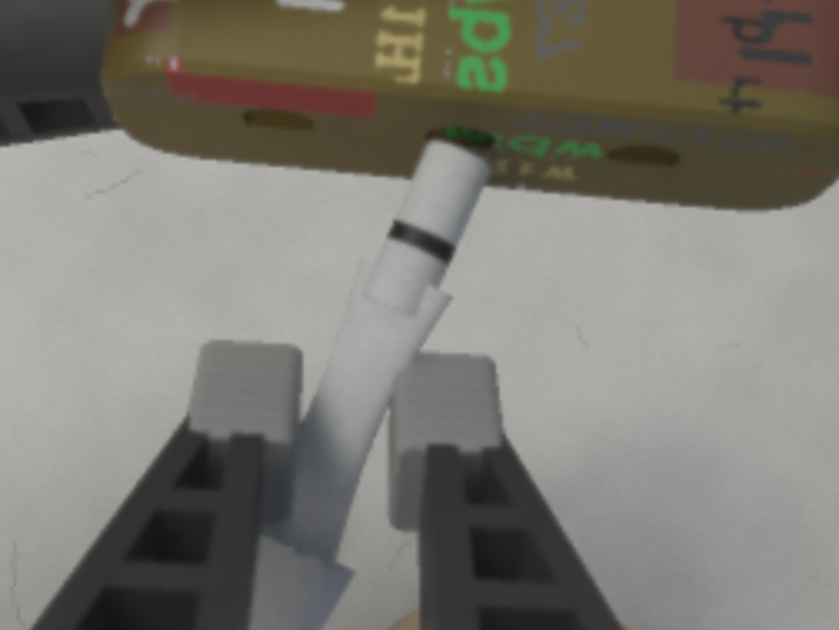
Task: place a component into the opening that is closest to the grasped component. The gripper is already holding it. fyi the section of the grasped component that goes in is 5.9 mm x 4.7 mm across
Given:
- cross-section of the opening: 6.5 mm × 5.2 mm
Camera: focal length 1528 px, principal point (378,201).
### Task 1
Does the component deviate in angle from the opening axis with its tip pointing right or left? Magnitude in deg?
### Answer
Right, 19°
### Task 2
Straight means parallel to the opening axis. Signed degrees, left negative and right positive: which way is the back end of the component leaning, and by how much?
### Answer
-19°
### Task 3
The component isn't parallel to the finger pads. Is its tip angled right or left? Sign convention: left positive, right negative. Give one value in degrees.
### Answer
-21
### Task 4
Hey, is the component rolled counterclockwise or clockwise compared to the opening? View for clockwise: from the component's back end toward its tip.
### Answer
Counterclockwise
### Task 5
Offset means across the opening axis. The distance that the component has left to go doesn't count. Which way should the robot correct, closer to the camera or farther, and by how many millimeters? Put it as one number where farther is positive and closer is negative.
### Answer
+3.9 mm
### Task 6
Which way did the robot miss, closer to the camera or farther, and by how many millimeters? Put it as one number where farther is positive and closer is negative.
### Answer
-3.9 mm
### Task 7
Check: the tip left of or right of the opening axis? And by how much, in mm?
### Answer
Right, 0.1 mm
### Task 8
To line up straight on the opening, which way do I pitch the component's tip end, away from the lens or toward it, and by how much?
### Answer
Away from the lens, 8°
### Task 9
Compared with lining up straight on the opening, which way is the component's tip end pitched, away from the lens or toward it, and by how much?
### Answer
Toward the lens, 8°
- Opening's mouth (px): (461,139)
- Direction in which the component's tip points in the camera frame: [0.41, -0.91, 0.12]
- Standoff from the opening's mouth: 2.7 mm
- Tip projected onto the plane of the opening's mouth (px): (462,125)
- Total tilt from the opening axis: 21°
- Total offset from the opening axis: 3.9 mm
